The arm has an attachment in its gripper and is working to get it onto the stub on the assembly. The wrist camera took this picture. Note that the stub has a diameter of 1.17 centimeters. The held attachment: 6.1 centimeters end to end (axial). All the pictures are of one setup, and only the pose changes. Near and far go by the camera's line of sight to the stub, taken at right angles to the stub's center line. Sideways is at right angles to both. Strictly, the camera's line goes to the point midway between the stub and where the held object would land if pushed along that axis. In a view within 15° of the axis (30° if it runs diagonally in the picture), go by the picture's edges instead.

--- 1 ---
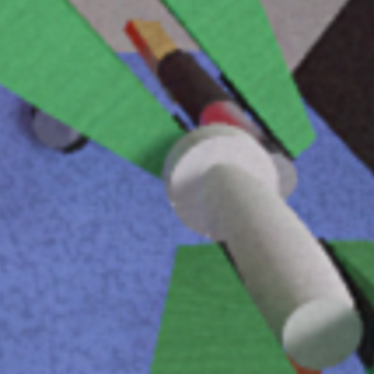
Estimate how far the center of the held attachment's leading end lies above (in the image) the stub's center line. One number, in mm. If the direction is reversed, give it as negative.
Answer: +3.8
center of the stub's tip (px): x=269, y=180

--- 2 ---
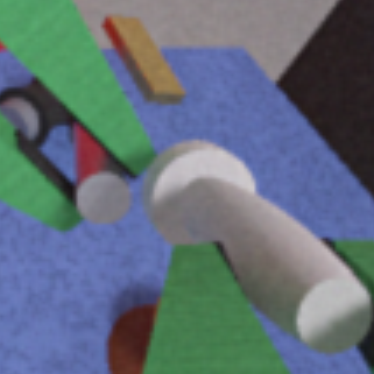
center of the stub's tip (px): x=103, y=199

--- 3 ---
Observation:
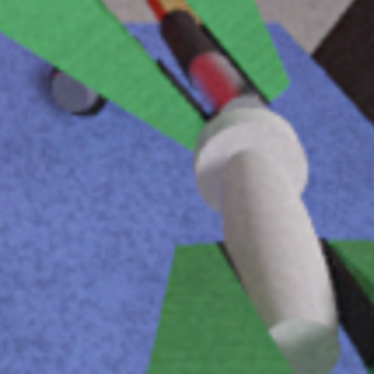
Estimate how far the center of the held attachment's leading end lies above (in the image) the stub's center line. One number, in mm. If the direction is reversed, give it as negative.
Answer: -0.1
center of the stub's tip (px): x=244, y=120

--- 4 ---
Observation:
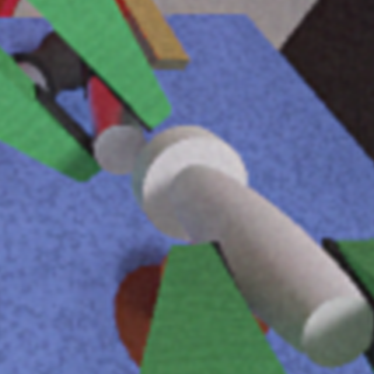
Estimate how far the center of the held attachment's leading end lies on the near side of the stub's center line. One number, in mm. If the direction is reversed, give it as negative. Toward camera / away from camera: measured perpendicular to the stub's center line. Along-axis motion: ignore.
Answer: -3.7
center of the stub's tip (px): x=121, y=150

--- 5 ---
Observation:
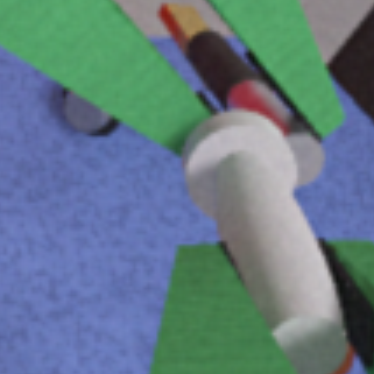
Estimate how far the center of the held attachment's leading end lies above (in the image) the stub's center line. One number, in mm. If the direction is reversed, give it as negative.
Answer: +1.3
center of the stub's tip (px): x=296, y=160

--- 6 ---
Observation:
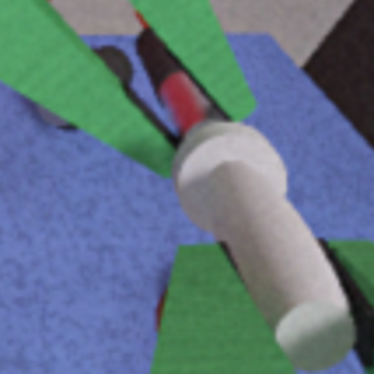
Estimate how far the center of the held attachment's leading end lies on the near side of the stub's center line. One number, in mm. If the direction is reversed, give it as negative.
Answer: 0.0
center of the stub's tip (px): x=209, y=144

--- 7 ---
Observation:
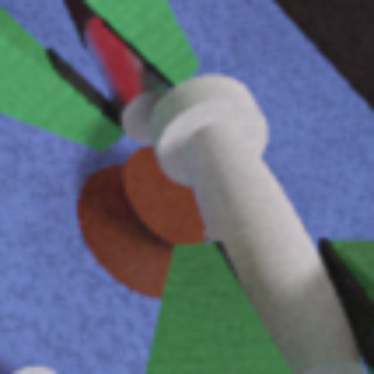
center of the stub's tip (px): x=150, y=117

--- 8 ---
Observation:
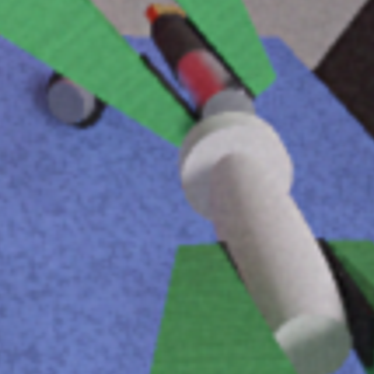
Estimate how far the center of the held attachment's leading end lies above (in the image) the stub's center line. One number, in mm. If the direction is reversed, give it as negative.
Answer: -4.3
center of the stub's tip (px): x=228, y=114
